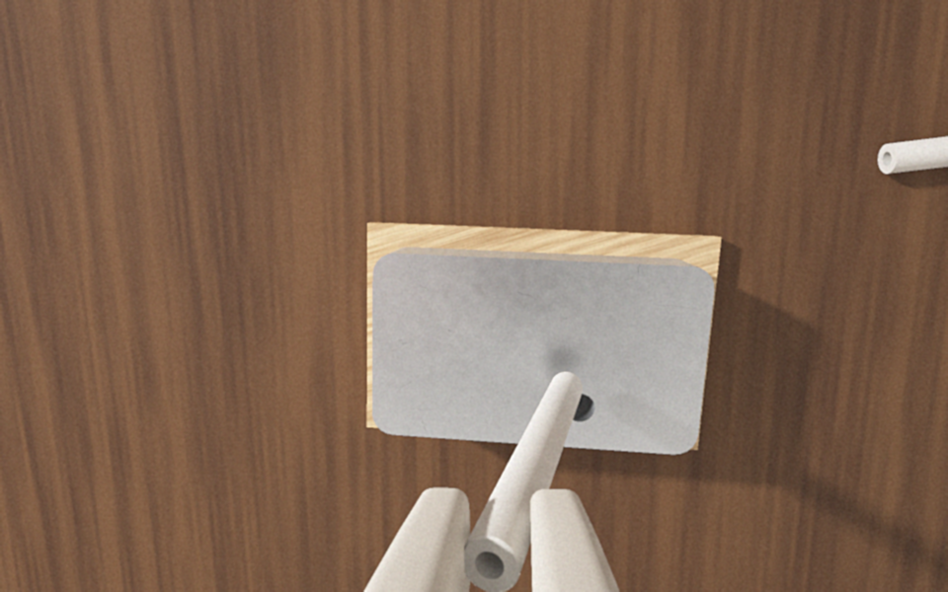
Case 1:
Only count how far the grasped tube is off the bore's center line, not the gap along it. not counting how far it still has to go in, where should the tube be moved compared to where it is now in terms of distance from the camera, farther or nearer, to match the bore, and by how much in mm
farther, 10 mm
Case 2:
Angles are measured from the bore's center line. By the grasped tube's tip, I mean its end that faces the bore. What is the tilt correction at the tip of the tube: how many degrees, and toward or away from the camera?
3.8° toward the camera
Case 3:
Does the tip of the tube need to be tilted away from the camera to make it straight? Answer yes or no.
no
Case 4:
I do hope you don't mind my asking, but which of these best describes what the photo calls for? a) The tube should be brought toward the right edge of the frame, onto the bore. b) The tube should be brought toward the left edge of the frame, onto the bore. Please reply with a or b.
a
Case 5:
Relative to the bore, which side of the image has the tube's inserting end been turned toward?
Right
